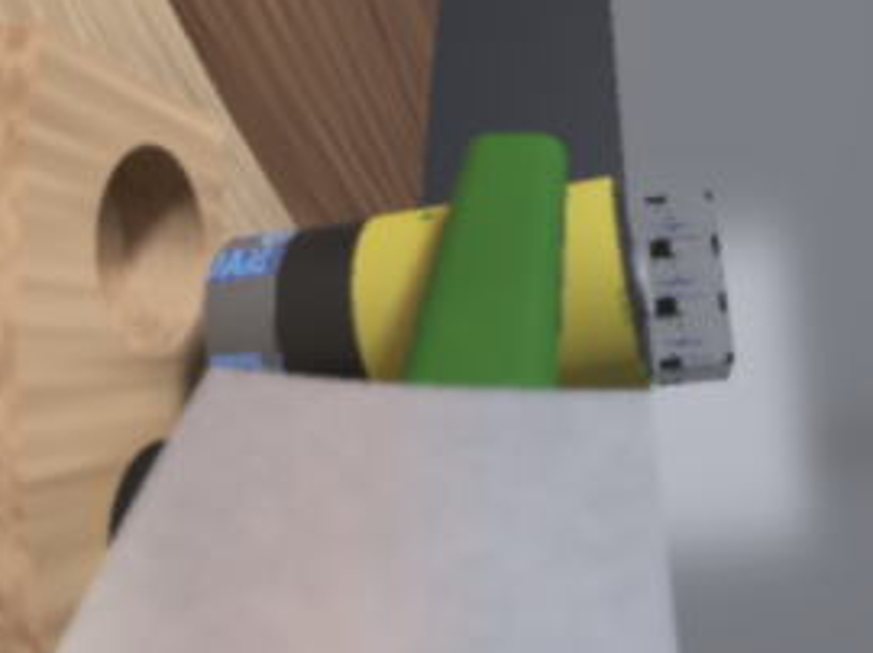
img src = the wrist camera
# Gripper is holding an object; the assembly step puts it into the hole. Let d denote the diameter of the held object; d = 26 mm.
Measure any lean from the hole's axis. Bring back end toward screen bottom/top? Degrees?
Toward screen bottom, 6°
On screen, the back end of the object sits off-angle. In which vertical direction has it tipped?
Up
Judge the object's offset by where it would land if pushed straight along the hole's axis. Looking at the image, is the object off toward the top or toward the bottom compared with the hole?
It's off toward the bottom of the image.
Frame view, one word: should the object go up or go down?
up
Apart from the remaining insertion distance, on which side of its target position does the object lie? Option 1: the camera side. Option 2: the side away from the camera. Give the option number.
2
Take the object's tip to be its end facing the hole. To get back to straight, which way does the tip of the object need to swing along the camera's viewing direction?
Toward the camera
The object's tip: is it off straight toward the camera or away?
Away, by 4°.
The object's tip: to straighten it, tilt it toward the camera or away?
Toward, by 4°.
